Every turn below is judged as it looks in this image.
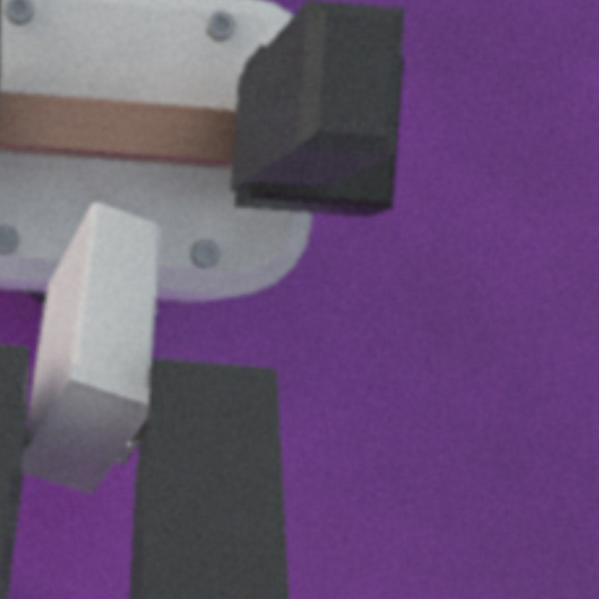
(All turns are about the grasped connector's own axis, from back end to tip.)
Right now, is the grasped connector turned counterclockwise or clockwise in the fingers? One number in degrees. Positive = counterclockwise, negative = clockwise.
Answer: -18
